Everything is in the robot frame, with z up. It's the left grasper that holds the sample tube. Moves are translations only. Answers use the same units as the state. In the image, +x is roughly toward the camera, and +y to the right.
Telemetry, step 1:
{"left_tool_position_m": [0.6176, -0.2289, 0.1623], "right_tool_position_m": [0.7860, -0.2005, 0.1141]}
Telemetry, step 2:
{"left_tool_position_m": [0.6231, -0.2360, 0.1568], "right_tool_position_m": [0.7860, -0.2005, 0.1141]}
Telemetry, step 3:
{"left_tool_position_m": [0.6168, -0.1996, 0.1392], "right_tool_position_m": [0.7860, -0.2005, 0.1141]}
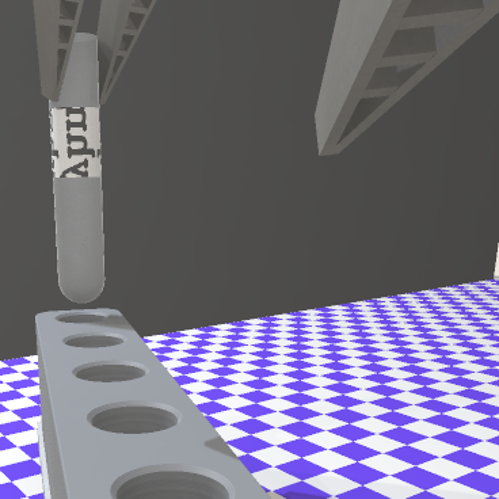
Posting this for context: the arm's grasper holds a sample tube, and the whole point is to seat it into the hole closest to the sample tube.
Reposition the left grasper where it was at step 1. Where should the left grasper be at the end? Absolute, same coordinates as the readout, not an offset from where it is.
[0.6176, -0.2289, 0.1623]
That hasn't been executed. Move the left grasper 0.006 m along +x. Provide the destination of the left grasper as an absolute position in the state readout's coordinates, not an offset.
[0.6228, -0.1996, 0.1392]
